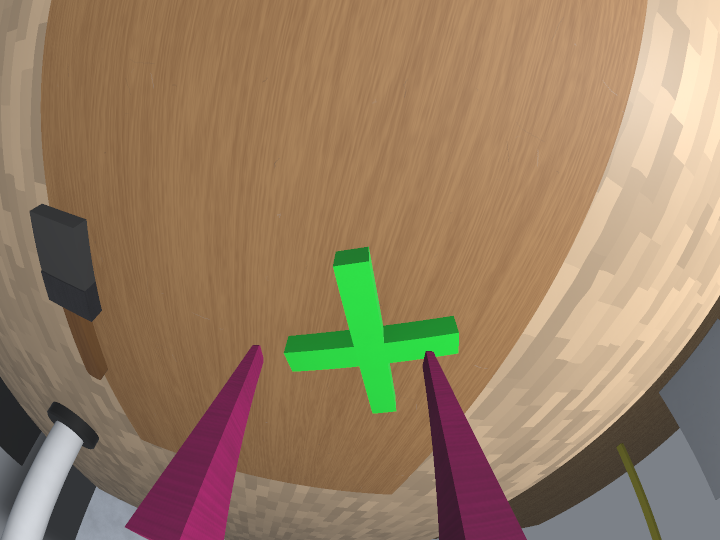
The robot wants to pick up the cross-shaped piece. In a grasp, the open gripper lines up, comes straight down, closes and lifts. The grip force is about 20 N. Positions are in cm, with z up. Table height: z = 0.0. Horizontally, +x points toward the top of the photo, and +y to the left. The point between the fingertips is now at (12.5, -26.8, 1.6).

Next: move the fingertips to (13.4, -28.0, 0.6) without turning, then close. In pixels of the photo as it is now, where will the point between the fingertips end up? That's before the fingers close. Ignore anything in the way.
(367, 330)

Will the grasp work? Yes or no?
No
